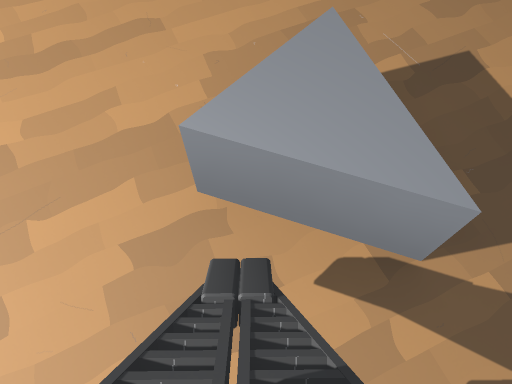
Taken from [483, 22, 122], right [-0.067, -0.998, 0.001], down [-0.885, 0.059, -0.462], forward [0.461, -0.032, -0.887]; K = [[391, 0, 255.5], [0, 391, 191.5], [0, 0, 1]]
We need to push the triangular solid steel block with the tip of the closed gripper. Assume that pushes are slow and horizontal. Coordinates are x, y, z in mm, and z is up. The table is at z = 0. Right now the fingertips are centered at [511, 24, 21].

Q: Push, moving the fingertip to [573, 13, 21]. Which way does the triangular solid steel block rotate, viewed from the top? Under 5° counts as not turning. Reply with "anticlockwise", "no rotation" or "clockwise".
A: clockwise

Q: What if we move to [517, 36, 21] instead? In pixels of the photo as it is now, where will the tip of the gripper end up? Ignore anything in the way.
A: [193, 256]

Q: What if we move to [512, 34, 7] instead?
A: [207, 286]

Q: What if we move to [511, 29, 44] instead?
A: [211, 244]

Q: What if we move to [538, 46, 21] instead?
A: [161, 188]

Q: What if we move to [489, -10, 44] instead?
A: [422, 345]
